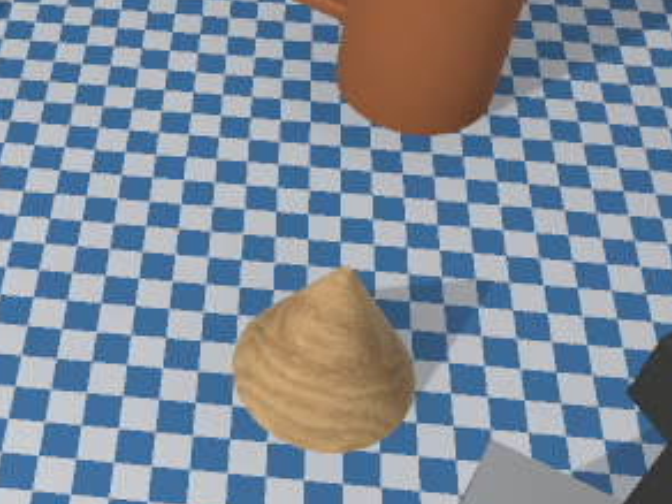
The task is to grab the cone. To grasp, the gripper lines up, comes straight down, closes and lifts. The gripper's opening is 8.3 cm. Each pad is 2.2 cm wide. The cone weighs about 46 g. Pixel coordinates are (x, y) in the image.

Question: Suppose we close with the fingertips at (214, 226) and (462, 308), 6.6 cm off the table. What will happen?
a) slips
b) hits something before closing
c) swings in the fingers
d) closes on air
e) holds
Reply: d
